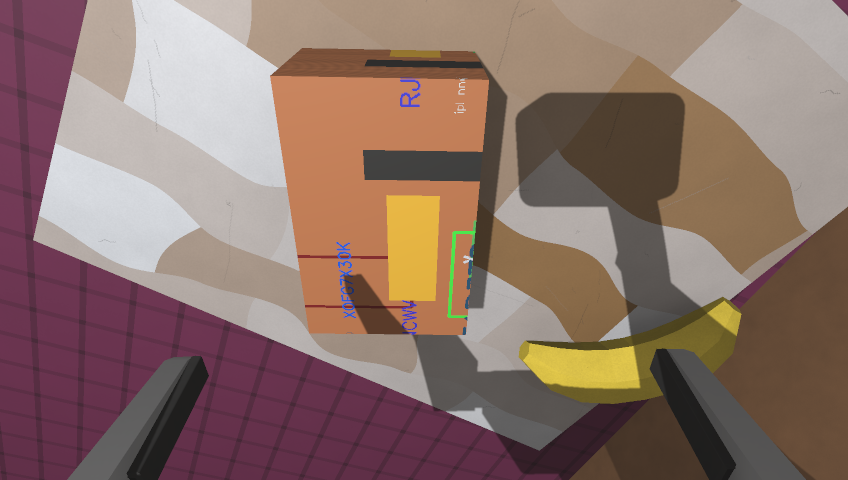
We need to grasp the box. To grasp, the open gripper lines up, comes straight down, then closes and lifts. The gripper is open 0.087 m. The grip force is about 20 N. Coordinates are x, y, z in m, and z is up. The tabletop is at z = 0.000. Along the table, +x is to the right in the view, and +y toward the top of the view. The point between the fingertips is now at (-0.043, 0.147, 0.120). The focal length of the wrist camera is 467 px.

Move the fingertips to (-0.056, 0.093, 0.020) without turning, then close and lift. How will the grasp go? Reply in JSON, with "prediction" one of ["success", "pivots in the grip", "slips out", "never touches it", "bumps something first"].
{"prediction": "success"}
